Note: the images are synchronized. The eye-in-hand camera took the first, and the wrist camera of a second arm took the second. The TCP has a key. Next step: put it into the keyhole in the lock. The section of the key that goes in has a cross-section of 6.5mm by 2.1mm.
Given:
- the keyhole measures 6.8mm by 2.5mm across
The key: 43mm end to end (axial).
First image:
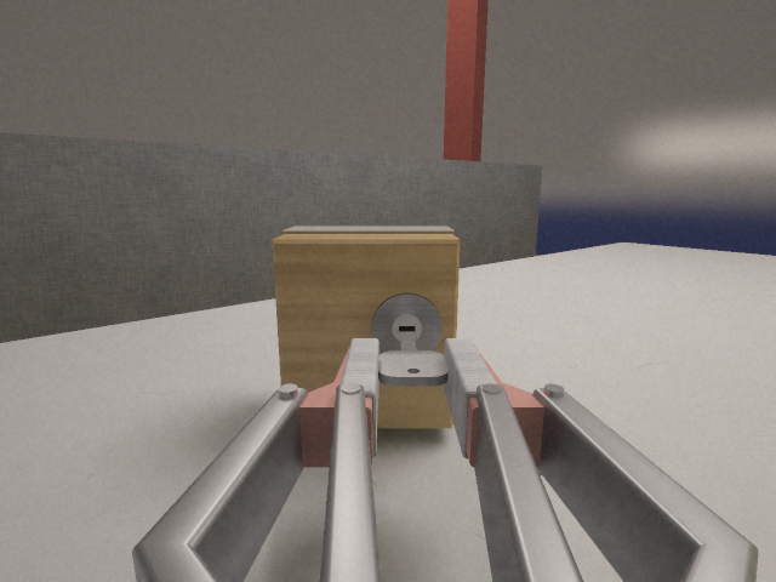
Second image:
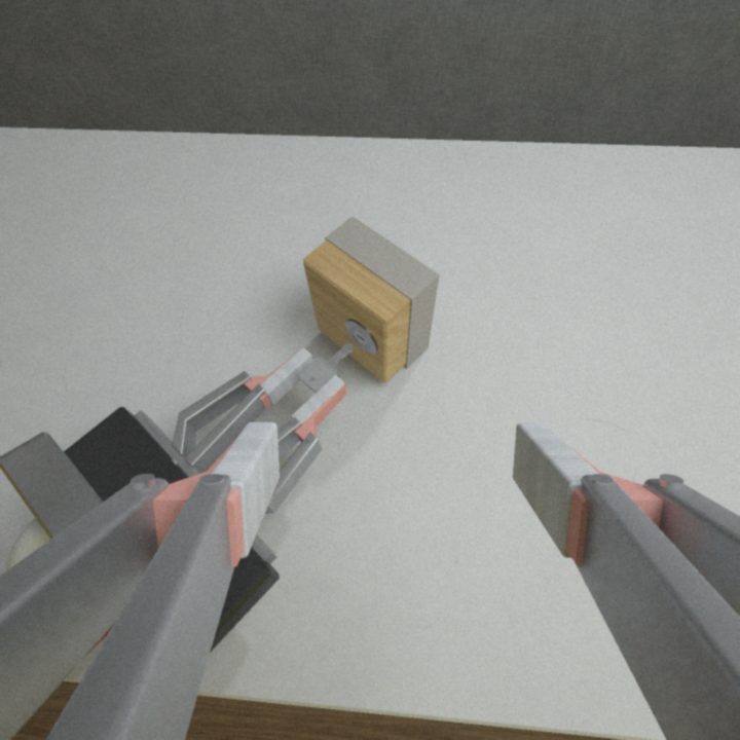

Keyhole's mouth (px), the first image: (407,328)
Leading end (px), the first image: (407,335)
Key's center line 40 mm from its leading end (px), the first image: (413,377)
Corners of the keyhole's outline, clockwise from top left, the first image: (398,325), (415,325), (415,331), (398,331)
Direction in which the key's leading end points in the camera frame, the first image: [0.00, -0.23, 0.97]
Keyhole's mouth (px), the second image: (360,337)
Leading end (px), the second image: (352,344)
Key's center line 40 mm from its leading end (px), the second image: (311,382)
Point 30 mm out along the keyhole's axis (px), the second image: (330,365)
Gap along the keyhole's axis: 8.2 mm
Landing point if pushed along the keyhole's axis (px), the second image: (360,337)
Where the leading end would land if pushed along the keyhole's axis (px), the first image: (406,328)
